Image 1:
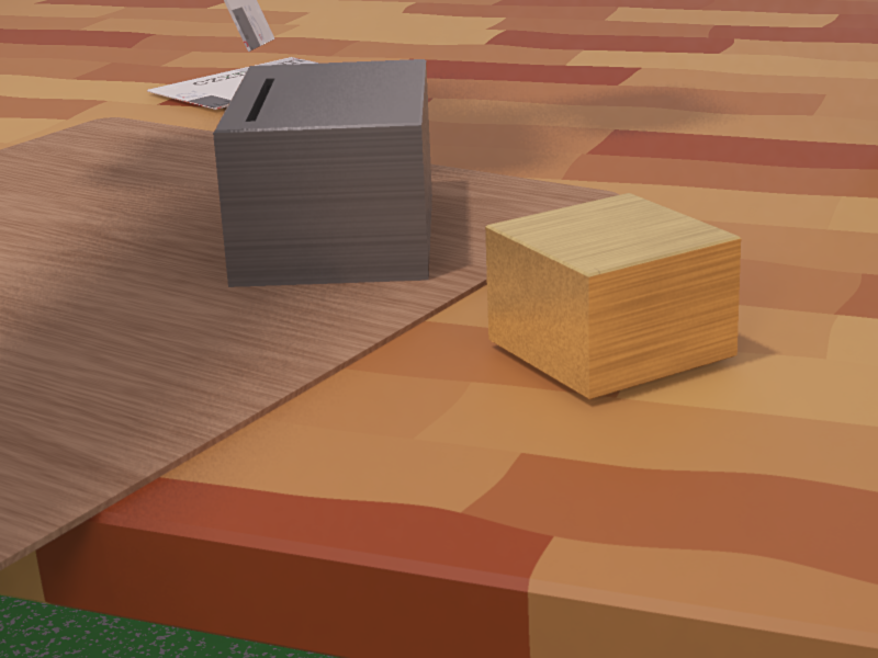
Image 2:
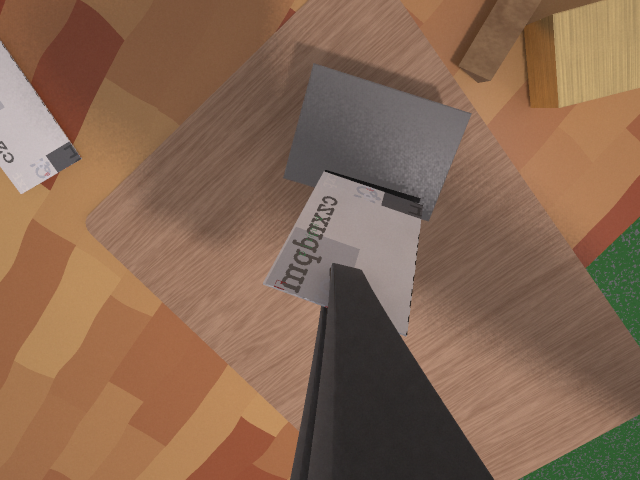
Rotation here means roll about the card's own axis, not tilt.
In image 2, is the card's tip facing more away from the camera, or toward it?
Away
